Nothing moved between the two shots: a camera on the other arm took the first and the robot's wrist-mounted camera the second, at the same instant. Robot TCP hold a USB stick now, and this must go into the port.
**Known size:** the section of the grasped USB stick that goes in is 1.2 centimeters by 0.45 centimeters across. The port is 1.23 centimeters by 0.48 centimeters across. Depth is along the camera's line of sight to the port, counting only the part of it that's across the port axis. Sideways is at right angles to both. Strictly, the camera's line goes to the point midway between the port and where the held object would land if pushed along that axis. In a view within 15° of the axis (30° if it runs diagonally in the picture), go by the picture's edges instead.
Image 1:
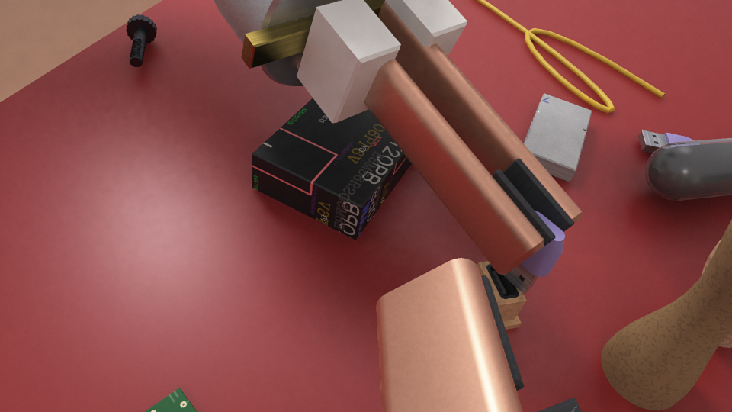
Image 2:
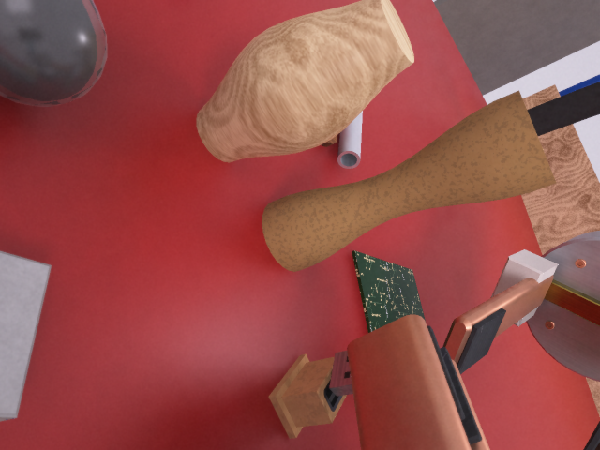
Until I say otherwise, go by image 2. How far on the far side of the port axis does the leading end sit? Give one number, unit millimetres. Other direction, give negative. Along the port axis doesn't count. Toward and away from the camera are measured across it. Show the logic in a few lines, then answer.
Image 2: leading end at (335, 373), port at (336, 387)
Image 1: leading end at (514, 279), port at (502, 280)
Let g be the gap along the axis, d the offset away from image 2's camera, and s the offset downward in image 2
s ≈ -3.8 mm
In image 2 it looks 0.4 mm out along the axis: 0.86 g + 0.52 d + 0.01 s = 0.4
In image 1 it looks 2.4 mm out along the axis: 0.65 g - 0.72 d - 0.23 s = 2.4
Solving: g = 1.2 mm, d = -1.1 mm
So: -1.1
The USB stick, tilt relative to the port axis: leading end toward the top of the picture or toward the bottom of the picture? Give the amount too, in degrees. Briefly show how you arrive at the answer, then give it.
Leading end at (335, 373)
10 mm back along its center line: (365, 368)
If it were straight, that would be at (365, 368)
The difference has a component of 0.0 px toward the top of the picture
At about 3.71 px/mm, that's 0.0 / 3.71 = 0.0 mm
Its back end leans asin(0.0 / 10) = 0° that way
So: 0°
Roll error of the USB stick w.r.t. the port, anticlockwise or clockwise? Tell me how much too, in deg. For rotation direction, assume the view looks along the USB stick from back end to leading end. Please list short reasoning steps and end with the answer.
Across its leading end, its midline runs from (332, 392) to (338, 356)
Matched to the port, that would run from (328, 386) to (342, 362)
So it's rolled about 25° anticlockwise
So: Anticlockwise, 25°
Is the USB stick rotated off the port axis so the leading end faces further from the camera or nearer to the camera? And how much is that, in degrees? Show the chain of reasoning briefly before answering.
Leading end at (335, 373)
10 mm back along its center line: (365, 368)
If it were straight, that would be at (365, 368)
The difference has a component of 0.0 px nearer to the camera
At about 1.62 px/mm, that's 0.0 / 1.62 = 0.0 mm
Its back end leans asin(0.0 / 10) = 0° that way
So: 0°
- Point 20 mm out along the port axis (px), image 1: (522, 245)
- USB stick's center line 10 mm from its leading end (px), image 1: (524, 262)
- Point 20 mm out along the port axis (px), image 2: (398, 377)
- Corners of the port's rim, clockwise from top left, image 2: (340, 368), (346, 382), (332, 407), (325, 393)
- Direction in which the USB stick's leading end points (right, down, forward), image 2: [-0.80, 0.32, 0.50]
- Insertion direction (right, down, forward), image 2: [-0.80, 0.32, 0.50]
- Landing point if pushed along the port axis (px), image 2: (332, 374)
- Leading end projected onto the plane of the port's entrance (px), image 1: (513, 281)
